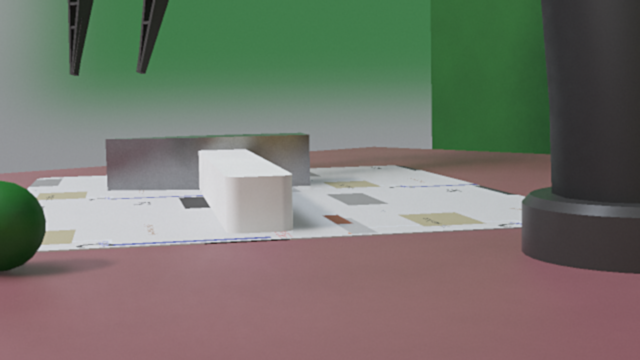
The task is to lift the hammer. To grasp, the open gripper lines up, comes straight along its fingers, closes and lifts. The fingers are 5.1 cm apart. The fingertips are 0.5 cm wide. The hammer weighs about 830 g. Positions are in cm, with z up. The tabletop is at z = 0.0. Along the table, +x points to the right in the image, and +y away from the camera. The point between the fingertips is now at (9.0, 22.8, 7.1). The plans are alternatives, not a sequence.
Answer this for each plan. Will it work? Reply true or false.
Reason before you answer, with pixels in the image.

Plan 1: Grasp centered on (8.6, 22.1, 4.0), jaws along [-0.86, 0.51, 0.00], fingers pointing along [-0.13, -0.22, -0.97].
Open fingertips: (68, 124) and (131, 124)
Their height above the table: 4.0 cm
Way in: clear.
Between the pads: nothing. They close 0.8 cm short of it.
Answer: false

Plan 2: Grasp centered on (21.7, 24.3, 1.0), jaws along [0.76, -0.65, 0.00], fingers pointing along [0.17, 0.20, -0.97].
Open fingertips: (284, 165) and (344, 168)
Their height above the table: 1.0 cm
Way in: clear.
The fingers overlap it by 2.3 cm from their tips.
They meet a corner or a slope.
That's too steep for friction to hold.
Answer: false
